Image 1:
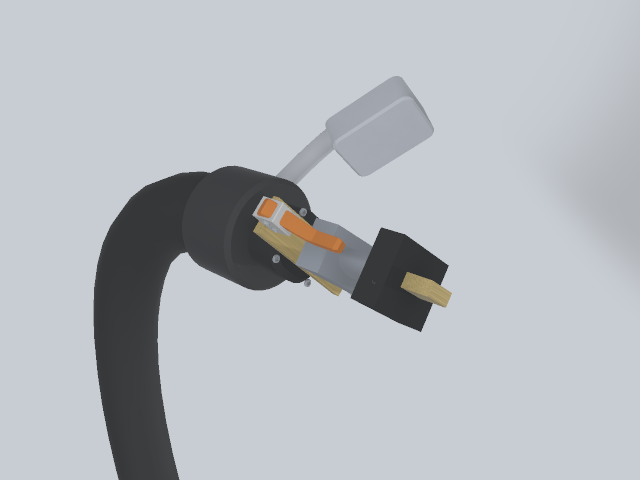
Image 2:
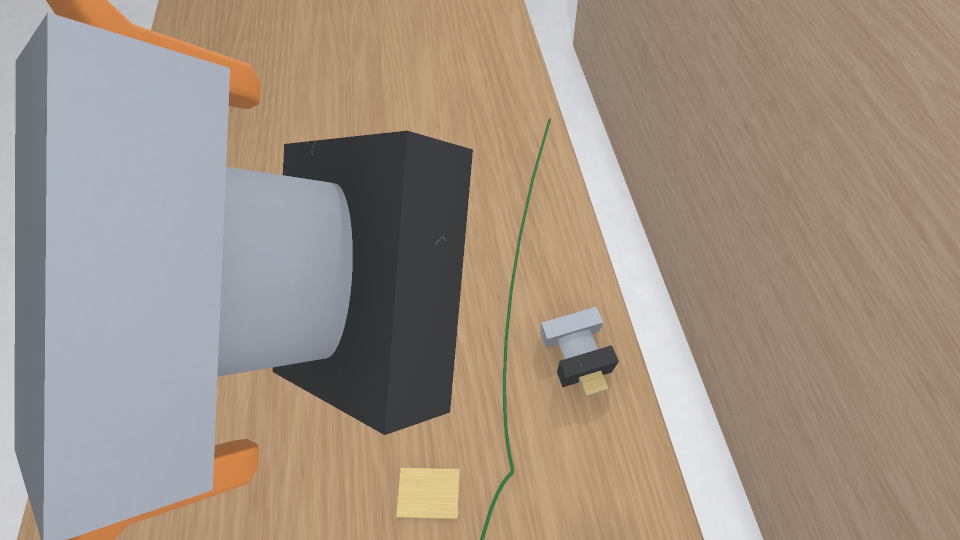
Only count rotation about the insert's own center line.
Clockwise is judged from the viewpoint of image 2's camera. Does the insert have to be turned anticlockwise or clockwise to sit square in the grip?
Anticlockwise
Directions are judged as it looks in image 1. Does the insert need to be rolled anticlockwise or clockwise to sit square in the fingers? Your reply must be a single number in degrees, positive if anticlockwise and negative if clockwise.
-7
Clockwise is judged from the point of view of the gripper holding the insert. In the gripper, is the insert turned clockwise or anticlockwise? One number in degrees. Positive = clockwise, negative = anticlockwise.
7
